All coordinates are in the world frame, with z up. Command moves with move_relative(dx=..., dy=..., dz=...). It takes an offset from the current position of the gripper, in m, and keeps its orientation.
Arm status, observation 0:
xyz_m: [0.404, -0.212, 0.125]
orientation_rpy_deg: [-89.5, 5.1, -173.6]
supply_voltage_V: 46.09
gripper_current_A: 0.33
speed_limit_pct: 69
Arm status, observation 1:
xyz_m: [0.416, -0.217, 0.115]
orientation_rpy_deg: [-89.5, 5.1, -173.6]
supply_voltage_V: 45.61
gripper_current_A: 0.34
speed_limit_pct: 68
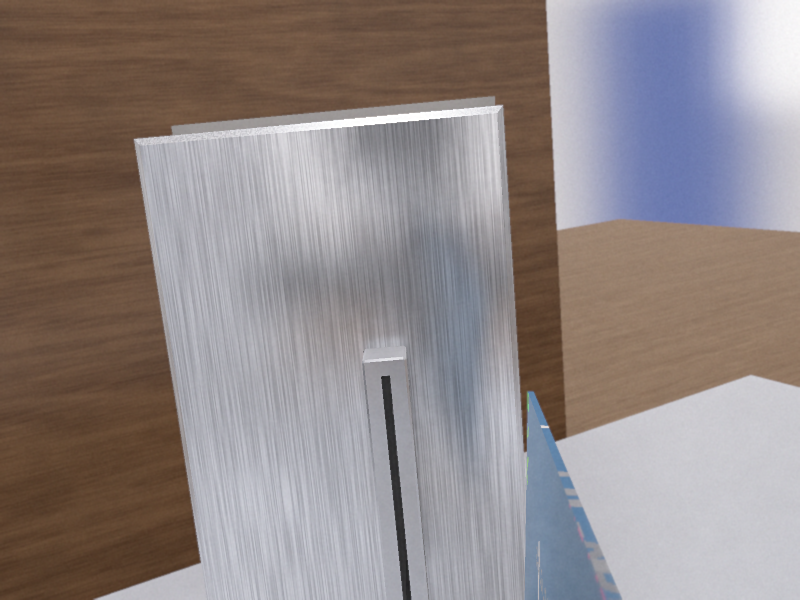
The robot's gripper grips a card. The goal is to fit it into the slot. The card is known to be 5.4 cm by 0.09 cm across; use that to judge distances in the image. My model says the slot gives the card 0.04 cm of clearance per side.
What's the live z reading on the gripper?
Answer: 0.115 m
